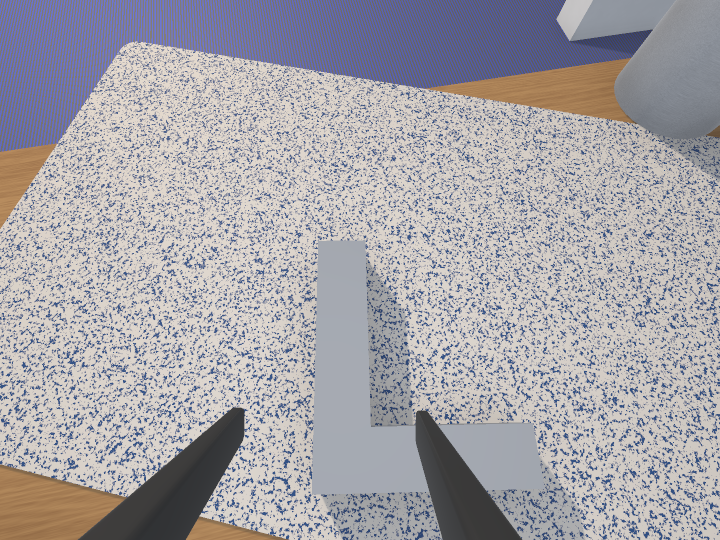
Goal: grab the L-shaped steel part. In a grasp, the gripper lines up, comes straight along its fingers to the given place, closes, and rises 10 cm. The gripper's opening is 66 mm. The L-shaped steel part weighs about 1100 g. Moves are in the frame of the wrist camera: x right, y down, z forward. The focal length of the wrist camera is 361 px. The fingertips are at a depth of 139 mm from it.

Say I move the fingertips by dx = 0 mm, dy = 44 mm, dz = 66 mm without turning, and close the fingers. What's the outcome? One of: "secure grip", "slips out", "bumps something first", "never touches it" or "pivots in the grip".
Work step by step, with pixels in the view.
Open fingertips: (281, 450) and (397, 452)
Their height above the table: -10 mm
Way in: a finger hits the L-shaped steel part at (405, 491).
Answer: bumps something first

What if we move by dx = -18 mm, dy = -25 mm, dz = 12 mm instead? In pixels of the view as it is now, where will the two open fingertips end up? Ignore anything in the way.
(209, 351) and (367, 354)

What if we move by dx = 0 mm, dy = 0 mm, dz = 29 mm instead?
(264, 396) and (405, 398)

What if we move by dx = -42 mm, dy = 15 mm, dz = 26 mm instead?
(171, 432) and (315, 434)
